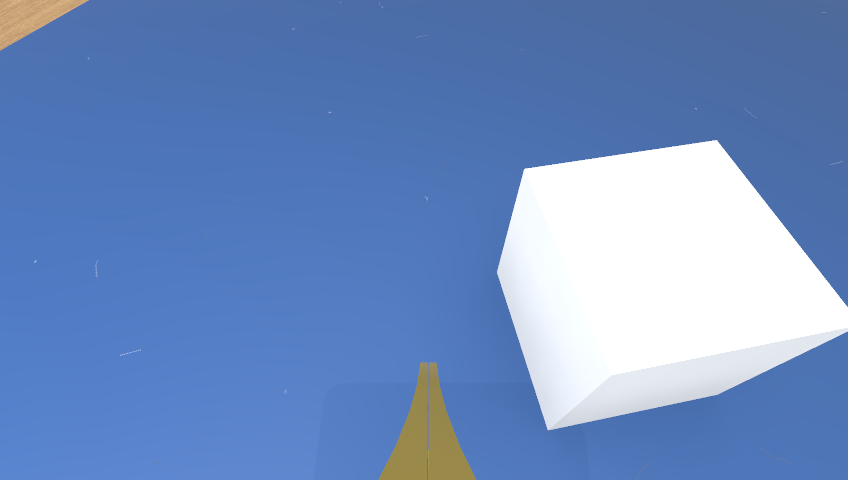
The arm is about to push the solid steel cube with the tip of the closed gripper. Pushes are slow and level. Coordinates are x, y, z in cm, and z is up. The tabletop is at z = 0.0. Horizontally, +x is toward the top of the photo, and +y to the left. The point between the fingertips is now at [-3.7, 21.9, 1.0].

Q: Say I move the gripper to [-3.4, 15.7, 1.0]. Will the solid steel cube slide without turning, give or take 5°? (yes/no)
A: no
